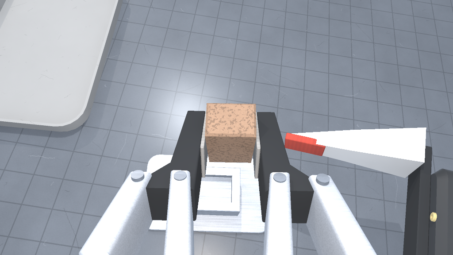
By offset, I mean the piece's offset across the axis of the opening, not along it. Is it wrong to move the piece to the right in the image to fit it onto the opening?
Yes
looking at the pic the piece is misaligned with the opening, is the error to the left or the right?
to the right
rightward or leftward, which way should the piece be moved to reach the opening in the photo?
leftward
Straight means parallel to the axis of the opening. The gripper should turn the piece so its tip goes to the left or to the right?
So the tip goes to the left.
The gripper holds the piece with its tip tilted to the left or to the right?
The tip is tilted to the right.
